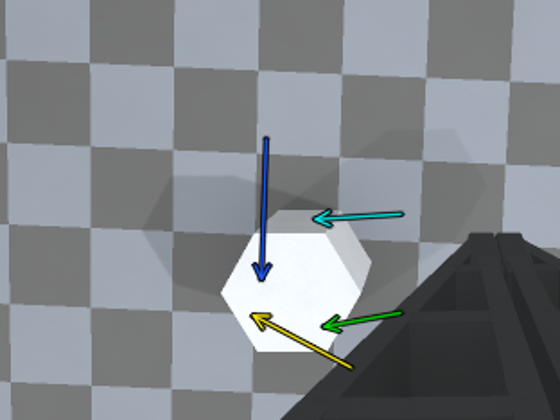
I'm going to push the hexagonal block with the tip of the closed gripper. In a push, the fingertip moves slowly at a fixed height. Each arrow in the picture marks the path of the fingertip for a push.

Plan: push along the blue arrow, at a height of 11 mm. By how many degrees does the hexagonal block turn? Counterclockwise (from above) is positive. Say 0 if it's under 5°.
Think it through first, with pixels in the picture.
The push goes from [266, 138] to [261, 279].
In the picture, it goes mostly down.
The center of mass is at [301, 276]. Projected to the push's height, it's at [305, 270].
The push's line passes left of the center of mass.
Pushing down, left of the center of mass, turns it counterclockwise.
Answer: 34
